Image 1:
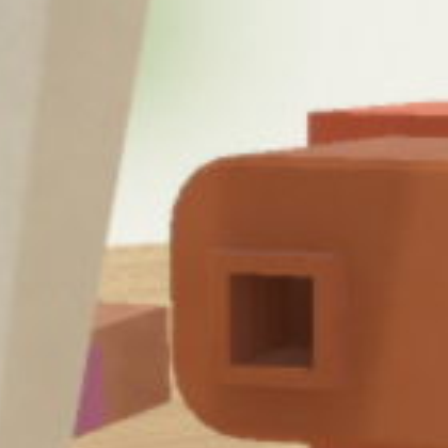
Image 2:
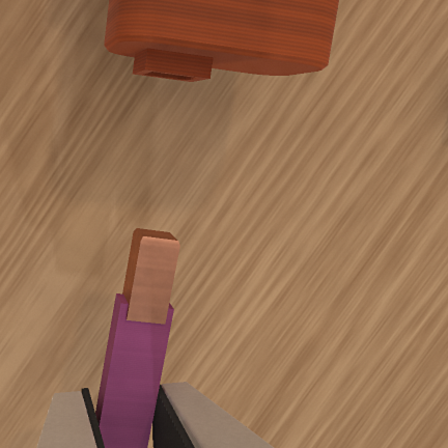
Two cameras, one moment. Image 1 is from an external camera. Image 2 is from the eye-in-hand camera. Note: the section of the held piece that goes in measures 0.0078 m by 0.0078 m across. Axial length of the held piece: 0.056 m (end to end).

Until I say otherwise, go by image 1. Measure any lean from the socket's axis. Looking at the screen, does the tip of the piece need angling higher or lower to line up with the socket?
Lower

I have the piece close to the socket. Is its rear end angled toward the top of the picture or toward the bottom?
Bottom

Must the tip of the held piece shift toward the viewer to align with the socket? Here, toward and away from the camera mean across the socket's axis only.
No

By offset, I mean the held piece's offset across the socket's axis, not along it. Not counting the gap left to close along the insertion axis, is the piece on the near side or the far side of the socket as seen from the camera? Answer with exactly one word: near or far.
near
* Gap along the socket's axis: 30.4 mm
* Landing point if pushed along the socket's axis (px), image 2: (178, 76)
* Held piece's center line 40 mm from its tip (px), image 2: (123, 418)
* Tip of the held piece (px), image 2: (157, 234)

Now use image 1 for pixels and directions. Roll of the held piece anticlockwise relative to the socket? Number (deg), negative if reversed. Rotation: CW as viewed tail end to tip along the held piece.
0
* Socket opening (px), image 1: (270, 321)
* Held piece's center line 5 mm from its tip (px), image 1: (99, 359)

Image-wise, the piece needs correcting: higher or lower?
Lower

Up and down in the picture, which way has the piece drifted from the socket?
Up
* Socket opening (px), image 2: (169, 76)
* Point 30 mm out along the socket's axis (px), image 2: (149, 230)
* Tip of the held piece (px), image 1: (131, 349)
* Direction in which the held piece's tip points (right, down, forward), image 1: [0.36, -0.23, 0.90]

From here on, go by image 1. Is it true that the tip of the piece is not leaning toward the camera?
No
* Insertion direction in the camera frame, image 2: [0.12, -0.98, -0.16]
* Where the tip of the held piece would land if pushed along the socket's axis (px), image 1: (283, 308)
